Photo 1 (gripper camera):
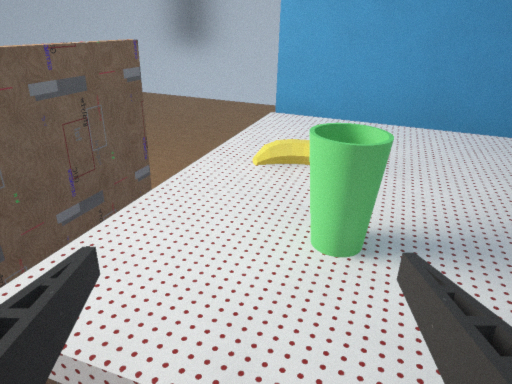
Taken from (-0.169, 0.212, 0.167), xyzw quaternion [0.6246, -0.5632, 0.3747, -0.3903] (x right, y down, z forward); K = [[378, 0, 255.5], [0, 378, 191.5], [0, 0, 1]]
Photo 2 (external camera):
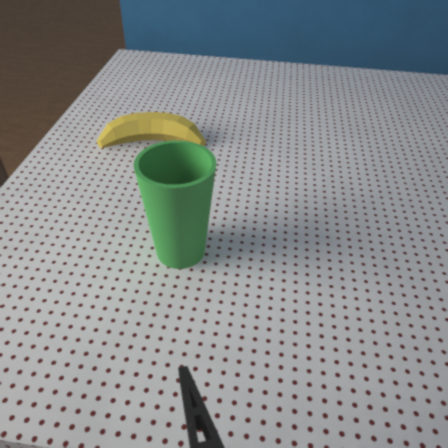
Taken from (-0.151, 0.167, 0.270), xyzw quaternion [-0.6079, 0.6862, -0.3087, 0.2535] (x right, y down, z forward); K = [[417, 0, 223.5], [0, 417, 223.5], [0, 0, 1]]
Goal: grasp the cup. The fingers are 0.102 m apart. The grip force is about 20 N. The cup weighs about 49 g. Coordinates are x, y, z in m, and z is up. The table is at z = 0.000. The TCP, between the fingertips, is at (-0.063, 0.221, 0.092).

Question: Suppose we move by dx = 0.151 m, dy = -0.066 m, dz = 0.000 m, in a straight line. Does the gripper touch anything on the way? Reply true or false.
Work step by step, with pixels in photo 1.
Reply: Path of the gripper's tip: (249, 263) to (366, 142)
Height above the table: 0.092 m to 0.092 m
Nothing is in the way.
Answer: false

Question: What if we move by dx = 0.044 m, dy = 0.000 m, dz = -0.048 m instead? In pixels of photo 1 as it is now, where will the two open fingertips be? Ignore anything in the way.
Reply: (153, 289) and (358, 292)

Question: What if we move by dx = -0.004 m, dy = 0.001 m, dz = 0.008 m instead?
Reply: (84, 246) and (402, 252)

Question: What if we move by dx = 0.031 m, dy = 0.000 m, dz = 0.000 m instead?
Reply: (132, 217) and (380, 222)

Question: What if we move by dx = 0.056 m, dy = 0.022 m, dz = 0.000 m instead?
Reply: (107, 189) and (321, 193)
